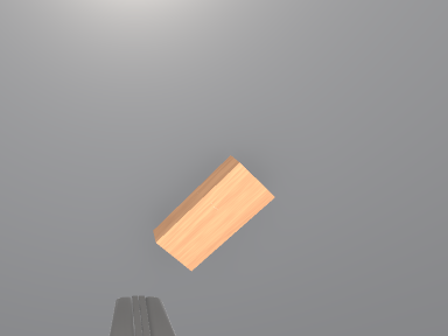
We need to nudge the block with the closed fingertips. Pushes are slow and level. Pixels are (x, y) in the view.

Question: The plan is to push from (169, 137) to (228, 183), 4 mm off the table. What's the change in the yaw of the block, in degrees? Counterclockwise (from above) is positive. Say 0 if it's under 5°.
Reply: -24
